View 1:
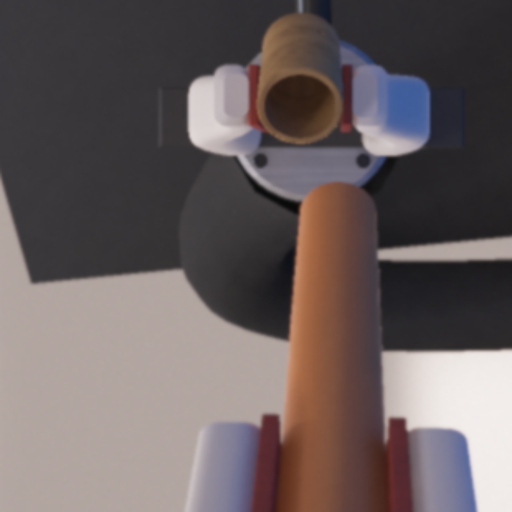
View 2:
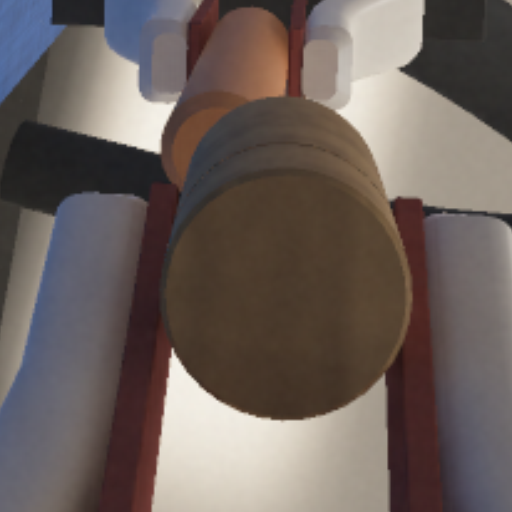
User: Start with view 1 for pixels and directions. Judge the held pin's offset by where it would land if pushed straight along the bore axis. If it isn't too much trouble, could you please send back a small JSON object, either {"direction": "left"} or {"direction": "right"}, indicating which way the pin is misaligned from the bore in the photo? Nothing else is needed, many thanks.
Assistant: {"direction": "right"}
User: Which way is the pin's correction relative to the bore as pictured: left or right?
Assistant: Left
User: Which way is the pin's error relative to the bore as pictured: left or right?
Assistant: Right
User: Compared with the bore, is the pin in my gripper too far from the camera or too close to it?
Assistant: It's too far from the camera.
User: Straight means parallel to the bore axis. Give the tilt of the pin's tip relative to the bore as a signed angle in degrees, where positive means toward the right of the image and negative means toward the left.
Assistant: +2°
